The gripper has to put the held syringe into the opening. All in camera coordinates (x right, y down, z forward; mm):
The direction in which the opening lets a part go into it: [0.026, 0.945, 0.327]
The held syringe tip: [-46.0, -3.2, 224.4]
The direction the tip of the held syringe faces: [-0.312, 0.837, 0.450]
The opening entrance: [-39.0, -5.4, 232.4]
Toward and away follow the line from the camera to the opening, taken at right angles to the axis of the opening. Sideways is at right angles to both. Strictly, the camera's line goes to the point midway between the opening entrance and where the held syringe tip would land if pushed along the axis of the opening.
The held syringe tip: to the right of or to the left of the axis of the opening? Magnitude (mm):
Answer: 9 mm left
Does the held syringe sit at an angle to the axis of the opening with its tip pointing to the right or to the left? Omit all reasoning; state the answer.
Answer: Left
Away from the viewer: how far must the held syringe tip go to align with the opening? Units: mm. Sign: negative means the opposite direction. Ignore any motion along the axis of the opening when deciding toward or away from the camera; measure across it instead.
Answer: +7
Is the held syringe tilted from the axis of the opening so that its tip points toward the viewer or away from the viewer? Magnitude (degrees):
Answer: 13° away
